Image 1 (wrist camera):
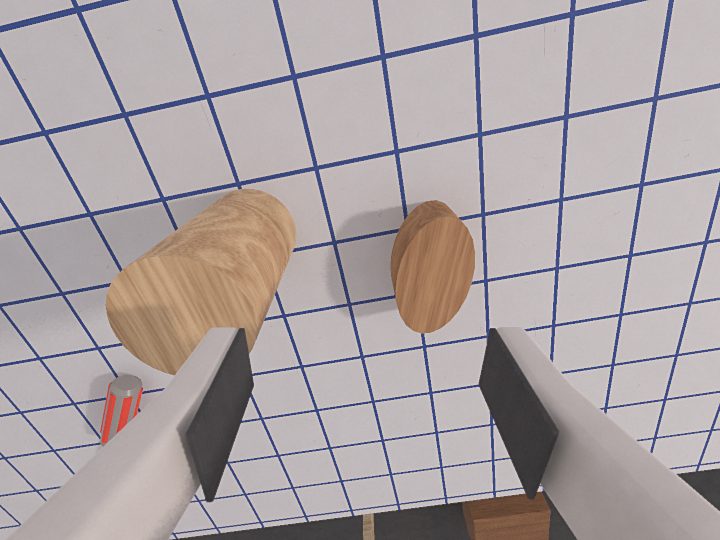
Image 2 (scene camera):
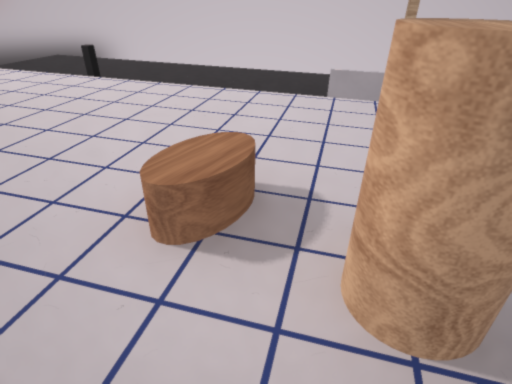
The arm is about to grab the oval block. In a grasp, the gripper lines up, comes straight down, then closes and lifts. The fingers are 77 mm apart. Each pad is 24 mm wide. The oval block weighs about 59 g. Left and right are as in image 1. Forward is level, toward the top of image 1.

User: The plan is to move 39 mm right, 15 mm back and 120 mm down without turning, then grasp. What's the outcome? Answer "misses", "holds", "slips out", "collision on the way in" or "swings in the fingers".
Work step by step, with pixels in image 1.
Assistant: Open fingertips: (361, 254) and (477, 254)
Their height above the table: 10 mm
Way in: clear.
The fingers overlap it by 26 mm from their tips.
Width at the pads: 45 mm
Once gripped, the pads press on it head-on.
Weight: about 59 g
Center of mass: (429, 267), 5 mm horizontally from the middle of where it's gripped
The pads can hold that.
Answer: holds
